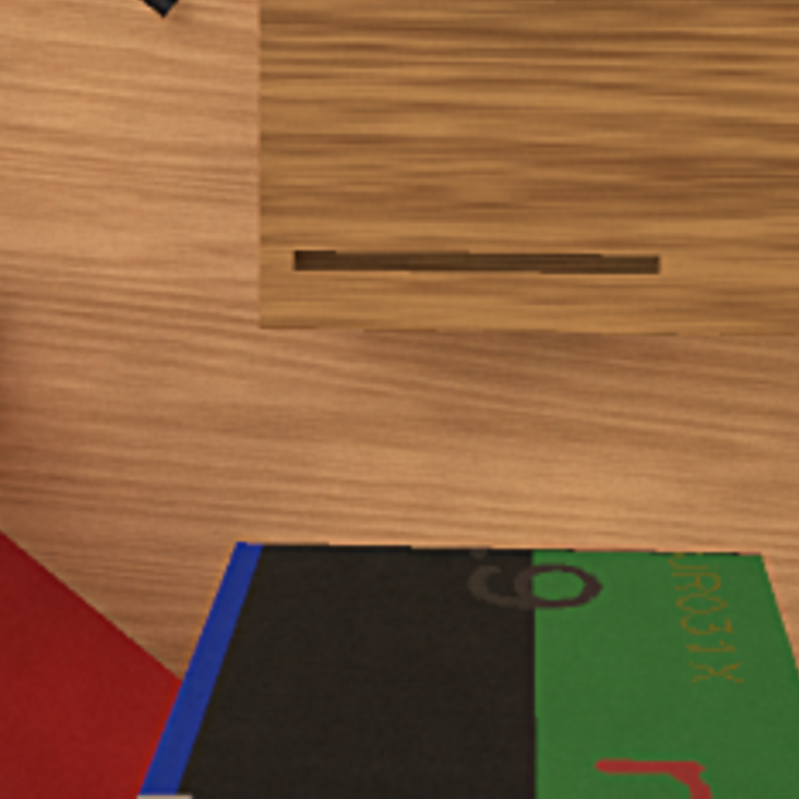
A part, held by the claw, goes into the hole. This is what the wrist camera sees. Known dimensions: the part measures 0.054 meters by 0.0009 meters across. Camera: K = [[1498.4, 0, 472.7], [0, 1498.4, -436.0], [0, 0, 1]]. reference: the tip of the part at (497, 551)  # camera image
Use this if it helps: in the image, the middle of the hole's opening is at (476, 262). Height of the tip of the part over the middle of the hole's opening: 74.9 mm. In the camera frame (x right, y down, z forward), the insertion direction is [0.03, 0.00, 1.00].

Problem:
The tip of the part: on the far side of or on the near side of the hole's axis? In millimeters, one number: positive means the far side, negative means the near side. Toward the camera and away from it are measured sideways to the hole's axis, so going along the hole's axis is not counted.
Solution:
-5
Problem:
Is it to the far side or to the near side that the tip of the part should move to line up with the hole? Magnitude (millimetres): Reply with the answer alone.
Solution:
far side, 5 mm
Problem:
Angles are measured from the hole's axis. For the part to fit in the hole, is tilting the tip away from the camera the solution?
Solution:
No
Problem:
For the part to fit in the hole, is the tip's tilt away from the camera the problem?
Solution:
Yes
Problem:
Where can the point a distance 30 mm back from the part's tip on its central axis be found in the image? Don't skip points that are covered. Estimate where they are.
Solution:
(491, 728)
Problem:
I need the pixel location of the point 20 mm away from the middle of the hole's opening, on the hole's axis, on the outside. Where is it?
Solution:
(472, 329)
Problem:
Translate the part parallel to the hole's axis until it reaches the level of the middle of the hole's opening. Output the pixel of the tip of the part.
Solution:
(503, 229)
